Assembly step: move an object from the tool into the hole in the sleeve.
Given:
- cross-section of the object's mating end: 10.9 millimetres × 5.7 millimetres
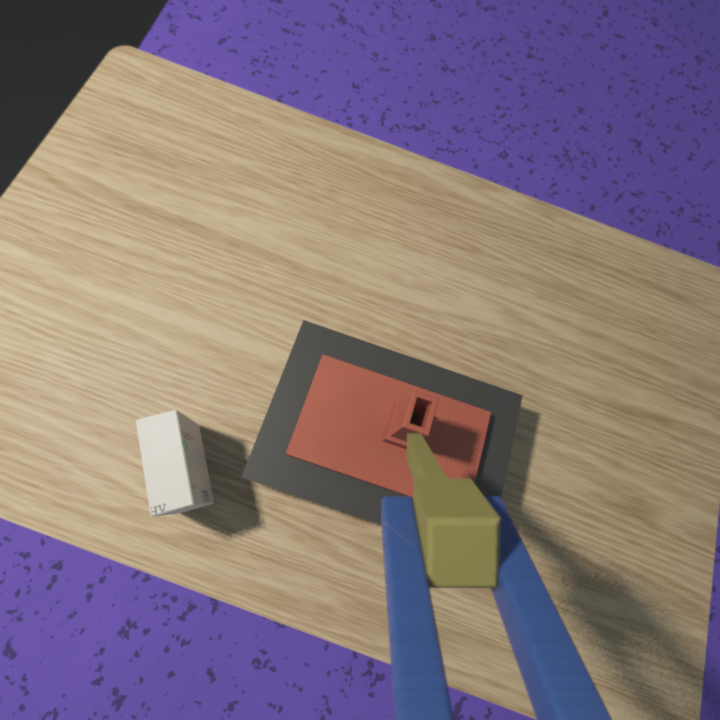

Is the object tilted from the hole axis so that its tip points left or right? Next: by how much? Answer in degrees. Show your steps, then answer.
Tip at (413, 446)
50 mm back along its center line: (433, 489)
If it were straight, that would be at (450, 429)
The difference has a component of 16.5 px left
At about 3.26 px/mm, that's 16.5 / 3.26 = 5.1 mm
Its rear end leans asin(5.1 / 50) = 6° that way, so its tip points right
Final answer: Right, 6°

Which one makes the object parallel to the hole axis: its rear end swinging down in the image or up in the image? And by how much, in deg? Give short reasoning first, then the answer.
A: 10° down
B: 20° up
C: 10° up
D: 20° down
Tip at (413, 446)
50 mm back along its center line: (433, 489)
If it were straight, that would be at (450, 429)
The difference has a component of 60.0 px down in the image
At about 3.42 px/mm, that's 60.0 / 3.42 = 17.5 mm
Its rear end leans asin(17.5 / 50) = 20° that way, so its tip points up in the image
Final answer: B

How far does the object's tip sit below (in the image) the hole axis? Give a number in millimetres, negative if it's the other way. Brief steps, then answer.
Tip at (413, 446), hole at (421, 412)
Gap along the axis ≈ 8.7 mm
Pushed straight in, it lands at (409, 448)
Its miss has a component of 36.6 px down in the image
Scale that way ≈ 2.33 px/mm
Offset = 36.6 / 2.33 = 15.7 mm
Final answer: 15.7

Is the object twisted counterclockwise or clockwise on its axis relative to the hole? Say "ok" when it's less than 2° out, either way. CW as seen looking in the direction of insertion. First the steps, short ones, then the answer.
Across its tip, its midline runs from (406, 446) to (420, 446)
Matched to the hole, that would run from (407, 444) to (420, 448)
So it's rolled about 19° counterclockwise
Final answer: Counterclockwise

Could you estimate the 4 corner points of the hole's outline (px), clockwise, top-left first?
(417, 396), (432, 401), (425, 428), (409, 423)

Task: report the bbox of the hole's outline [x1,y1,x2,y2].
[409, 396, 432, 428]

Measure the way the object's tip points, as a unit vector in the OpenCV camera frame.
[0.00, -0.06, 1.00]

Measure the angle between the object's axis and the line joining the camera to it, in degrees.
16°

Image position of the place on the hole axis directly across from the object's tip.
(426, 408)
